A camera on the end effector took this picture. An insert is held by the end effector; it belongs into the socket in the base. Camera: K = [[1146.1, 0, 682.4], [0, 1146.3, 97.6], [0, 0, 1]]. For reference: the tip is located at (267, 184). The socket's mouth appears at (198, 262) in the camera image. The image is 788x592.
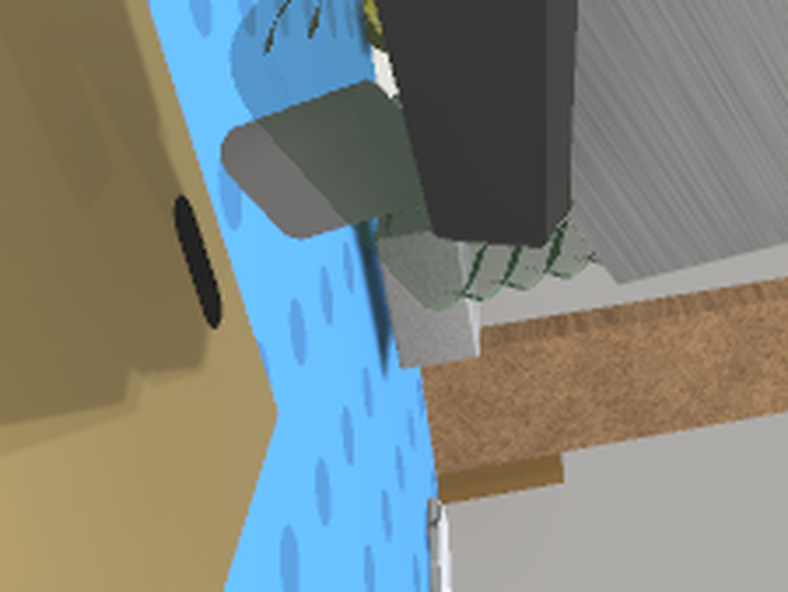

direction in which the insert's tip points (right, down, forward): [-0.89, 0.28, 0.37]
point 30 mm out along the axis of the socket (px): (533, 189)
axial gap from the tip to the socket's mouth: 8 mm
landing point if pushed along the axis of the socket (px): (180, 203)
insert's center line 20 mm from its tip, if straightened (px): (492, 137)
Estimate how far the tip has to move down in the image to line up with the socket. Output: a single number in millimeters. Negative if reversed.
5
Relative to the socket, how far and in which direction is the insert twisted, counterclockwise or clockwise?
It's twisted 17° counterclockwise.
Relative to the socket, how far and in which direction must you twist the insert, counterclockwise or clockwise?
Twist it 17° clockwise.
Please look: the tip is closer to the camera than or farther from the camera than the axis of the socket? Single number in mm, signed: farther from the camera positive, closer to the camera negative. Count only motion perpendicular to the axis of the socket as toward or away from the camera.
-2
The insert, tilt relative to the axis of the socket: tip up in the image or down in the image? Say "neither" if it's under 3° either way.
down
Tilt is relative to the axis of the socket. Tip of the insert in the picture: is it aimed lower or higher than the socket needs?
lower
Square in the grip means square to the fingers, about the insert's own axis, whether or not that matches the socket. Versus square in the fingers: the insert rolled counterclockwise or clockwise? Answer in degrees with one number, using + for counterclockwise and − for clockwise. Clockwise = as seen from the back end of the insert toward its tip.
17
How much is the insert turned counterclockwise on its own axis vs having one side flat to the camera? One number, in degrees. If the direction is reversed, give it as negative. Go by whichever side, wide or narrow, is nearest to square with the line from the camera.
31
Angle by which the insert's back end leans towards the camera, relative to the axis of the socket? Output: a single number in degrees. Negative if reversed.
28
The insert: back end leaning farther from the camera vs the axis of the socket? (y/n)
no
